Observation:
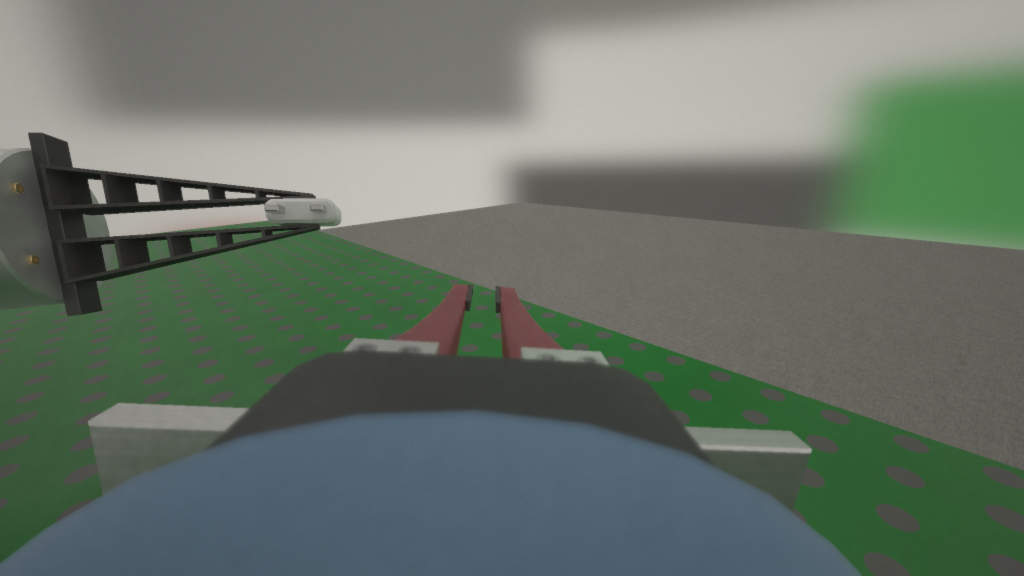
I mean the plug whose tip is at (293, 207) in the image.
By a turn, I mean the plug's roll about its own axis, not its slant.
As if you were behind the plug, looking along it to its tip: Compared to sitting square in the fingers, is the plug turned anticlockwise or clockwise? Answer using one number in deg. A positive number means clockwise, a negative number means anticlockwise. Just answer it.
-3

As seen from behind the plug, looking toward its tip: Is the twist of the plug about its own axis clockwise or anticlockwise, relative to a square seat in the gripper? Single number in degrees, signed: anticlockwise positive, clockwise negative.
+3

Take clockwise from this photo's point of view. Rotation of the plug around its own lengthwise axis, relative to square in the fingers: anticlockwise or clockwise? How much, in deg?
Clockwise, 3 degrees
